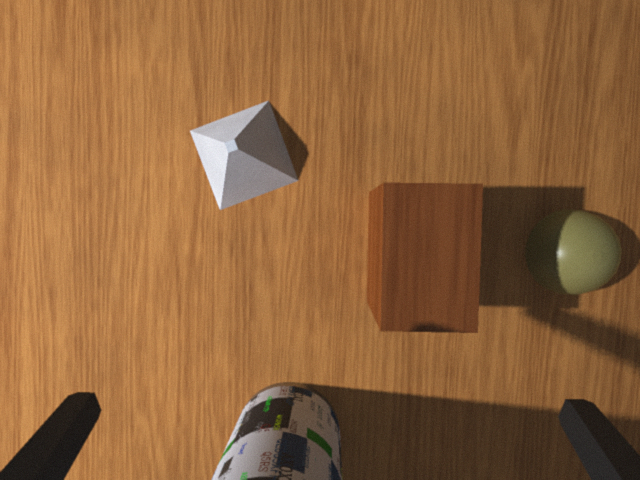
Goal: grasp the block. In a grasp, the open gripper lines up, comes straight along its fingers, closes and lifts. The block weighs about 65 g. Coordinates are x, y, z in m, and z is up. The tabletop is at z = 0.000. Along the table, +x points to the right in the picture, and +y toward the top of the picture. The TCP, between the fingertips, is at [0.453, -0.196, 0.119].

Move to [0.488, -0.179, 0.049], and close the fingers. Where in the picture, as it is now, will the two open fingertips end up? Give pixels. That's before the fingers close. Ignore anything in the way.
[293, 277] and [550, 279]

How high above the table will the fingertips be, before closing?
0.049 m

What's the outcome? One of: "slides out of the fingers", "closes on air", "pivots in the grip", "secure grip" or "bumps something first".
secure grip

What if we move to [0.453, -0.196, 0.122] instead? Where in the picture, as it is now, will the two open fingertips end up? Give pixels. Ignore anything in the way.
[91, 406] and [568, 413]

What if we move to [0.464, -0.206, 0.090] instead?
[197, 390] and [541, 395]

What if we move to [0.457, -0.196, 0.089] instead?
[173, 353] and [513, 357]
